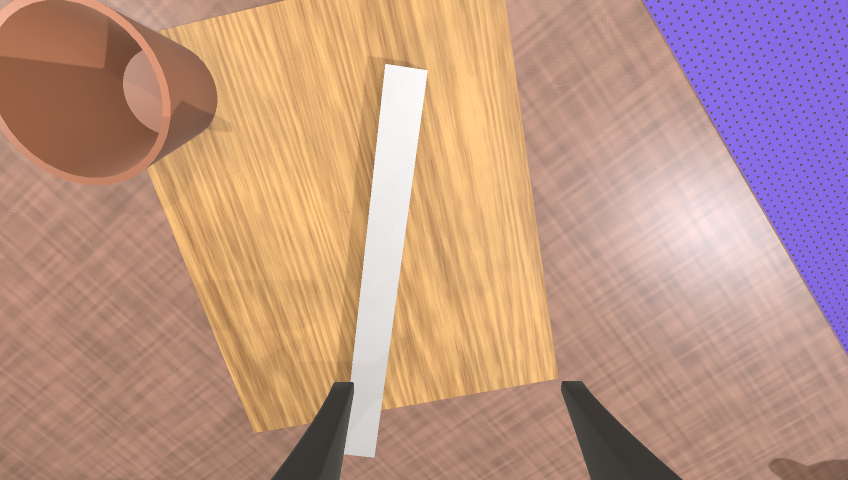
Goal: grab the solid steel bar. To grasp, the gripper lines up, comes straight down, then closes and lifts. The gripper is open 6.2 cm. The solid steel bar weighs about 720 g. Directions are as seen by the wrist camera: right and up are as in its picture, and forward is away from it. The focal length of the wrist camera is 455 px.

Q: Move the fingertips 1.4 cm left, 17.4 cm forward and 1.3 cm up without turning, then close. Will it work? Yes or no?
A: No

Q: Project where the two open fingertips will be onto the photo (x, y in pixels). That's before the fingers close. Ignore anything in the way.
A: [373, 285] and [464, 284]
